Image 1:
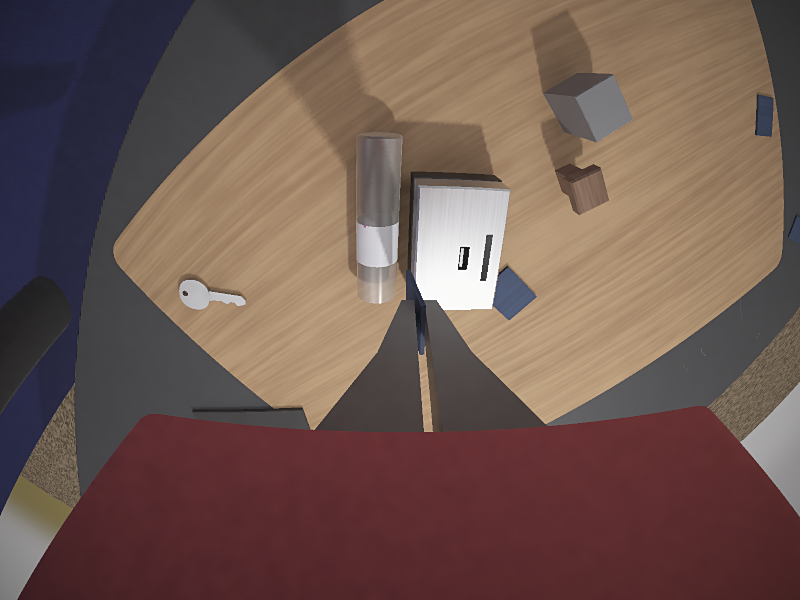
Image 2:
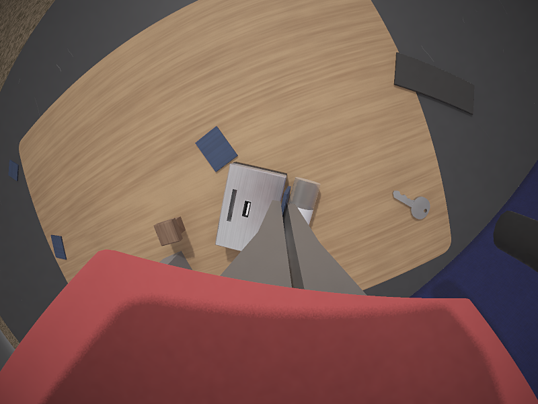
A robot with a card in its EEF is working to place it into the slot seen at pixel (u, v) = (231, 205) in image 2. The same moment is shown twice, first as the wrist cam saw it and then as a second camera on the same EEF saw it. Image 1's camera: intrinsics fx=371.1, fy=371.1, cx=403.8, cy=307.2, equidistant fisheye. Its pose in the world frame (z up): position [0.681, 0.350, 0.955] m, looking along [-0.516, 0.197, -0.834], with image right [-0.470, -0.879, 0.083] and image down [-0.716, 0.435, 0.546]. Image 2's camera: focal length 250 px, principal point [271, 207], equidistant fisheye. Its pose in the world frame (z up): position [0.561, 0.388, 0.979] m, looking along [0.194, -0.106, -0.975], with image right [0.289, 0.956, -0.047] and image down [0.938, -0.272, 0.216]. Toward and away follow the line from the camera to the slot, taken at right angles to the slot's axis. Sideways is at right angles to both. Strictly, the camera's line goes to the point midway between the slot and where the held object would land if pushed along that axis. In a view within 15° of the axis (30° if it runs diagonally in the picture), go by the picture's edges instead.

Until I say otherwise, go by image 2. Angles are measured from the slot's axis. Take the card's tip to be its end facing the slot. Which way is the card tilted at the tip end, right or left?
Right

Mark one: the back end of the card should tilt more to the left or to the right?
right

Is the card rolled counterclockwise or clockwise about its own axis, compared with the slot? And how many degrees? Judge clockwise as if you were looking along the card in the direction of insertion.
Counterclockwise, 2 degrees

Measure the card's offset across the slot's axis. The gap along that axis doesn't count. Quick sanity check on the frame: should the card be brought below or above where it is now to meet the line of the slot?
Below

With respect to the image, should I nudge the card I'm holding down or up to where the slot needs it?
down

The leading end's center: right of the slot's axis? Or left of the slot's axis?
Right
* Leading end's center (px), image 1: [408, 292]
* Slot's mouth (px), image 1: [486, 258]
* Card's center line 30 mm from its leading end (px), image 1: [421, 329]
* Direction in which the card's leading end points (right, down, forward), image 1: [-0.18, -0.53, 0.83]
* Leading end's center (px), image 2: [286, 202]
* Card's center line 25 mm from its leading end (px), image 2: [282, 210]
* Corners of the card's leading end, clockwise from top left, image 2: [288, 185], [291, 186], [284, 218], [281, 218]
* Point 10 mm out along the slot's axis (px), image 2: [228, 208]
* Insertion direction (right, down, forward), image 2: [0.05, -0.22, 0.98]
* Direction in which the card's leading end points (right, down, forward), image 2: [0.14, -0.21, 0.97]
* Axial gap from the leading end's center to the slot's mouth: 8.6 mm
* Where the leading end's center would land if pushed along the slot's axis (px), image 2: [286, 200]
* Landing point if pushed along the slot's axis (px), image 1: [406, 283]

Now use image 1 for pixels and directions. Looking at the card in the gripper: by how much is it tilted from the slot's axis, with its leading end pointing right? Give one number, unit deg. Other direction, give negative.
-5

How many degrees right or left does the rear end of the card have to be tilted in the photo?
5° left.
